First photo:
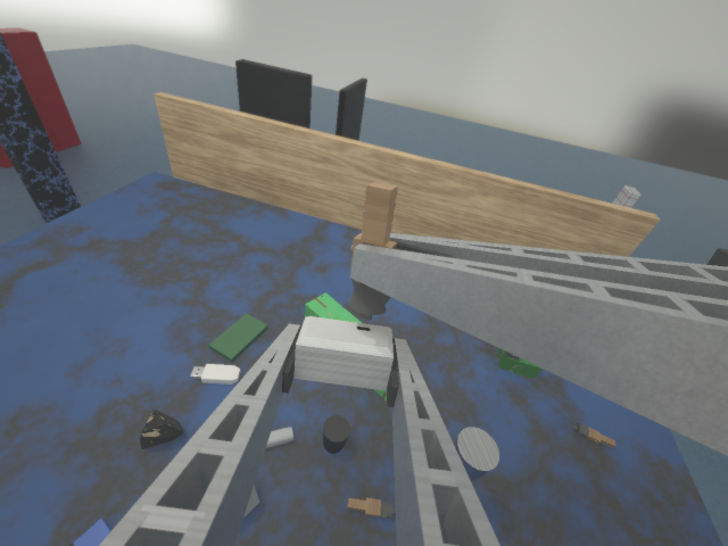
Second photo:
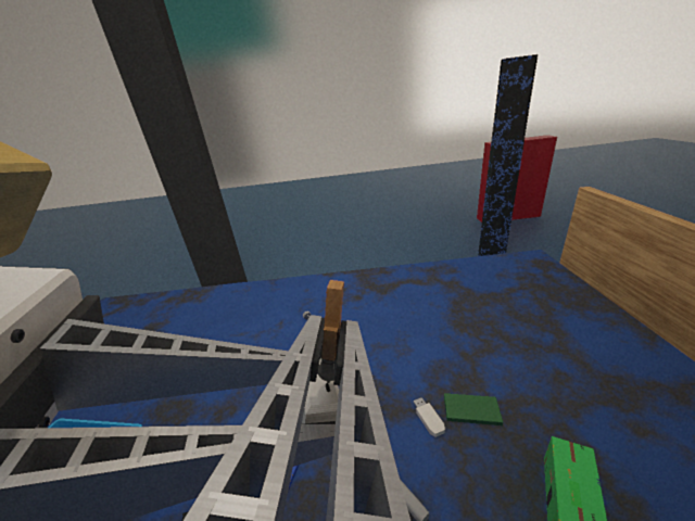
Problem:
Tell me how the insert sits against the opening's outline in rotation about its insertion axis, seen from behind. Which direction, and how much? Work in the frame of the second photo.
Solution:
Clockwise, 22 degrees

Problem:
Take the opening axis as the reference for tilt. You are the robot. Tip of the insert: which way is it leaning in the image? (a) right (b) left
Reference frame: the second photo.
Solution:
a
